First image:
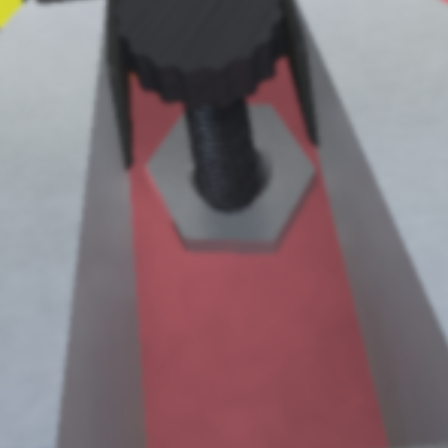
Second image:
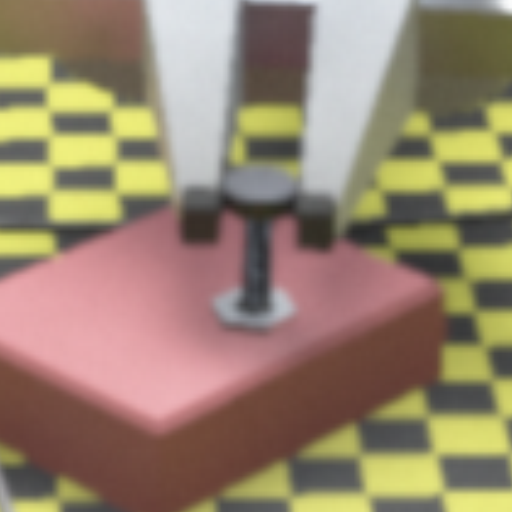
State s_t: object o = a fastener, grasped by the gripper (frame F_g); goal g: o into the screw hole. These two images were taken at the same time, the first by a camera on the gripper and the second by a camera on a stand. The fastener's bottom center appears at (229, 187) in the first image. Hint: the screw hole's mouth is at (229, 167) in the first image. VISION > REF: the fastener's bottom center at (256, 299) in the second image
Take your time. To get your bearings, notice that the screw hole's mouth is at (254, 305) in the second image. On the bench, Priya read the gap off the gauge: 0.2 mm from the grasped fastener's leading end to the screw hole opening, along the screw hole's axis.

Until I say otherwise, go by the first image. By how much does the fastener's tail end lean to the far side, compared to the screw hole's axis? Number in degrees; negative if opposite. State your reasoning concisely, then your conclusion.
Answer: If it were straight, the fastener would be seen about 33° from end-on
It's seen about 35° from end-on
Its tail end leans 35 - 33 = 2° to the far side, so its bottom points to the near side
Answer: +2
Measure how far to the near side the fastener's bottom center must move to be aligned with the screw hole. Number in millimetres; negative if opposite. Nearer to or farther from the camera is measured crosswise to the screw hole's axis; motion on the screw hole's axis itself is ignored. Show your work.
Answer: The first image: bottom at (229, 187), screw hole at (229, 167)
The second image: bottom at (256, 299), screw hole at (254, 305)
Let g be the gap along the axis, d the offset away from the first image's camera, and s the offset to the right in the first image
s ≈ -0.3 mm
In the first image it looks -1.6 mm out along the axis: 0.55 g + 0.83 d = -1.6
In the second image it looks 1.2 mm out along the axis: 0.88 g - 0.47 d + 0.04 s = 1.2
Solving: g = 0.3 mm, d = -2.1 mm
Answer: -2.1
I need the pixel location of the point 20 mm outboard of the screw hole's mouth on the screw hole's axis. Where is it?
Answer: (208, 28)
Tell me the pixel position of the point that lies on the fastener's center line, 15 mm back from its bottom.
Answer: (211, 81)
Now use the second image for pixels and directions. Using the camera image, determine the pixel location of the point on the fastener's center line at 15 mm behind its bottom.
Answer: (258, 229)
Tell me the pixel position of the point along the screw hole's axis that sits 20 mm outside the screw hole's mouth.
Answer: (255, 210)
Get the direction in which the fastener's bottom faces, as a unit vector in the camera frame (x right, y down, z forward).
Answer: [-0.04, 0.89, 0.46]
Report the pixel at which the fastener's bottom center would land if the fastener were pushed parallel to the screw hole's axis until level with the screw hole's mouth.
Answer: (256, 300)
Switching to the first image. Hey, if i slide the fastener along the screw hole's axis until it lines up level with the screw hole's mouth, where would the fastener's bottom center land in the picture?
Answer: (229, 188)
